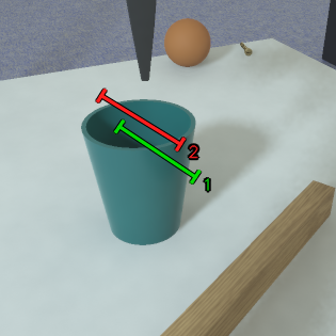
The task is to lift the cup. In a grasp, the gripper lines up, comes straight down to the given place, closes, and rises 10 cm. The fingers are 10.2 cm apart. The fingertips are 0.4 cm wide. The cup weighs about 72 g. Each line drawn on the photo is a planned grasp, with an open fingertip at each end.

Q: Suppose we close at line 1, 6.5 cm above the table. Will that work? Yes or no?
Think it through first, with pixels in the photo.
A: Open fingertips: [119, 126] and [195, 176]
Way in: clear.
The fingers overlap it by 2.8 cm from their tips.
Width at the pads: 8.1 cm
Once gripped, the pads press on it about 10° from head-on.
Weight: about 72 g
Center of mass: [142, 178], 1.4 cm horizontally from the middle of where it's gripped
The pads can hold that.
Answer: Yes
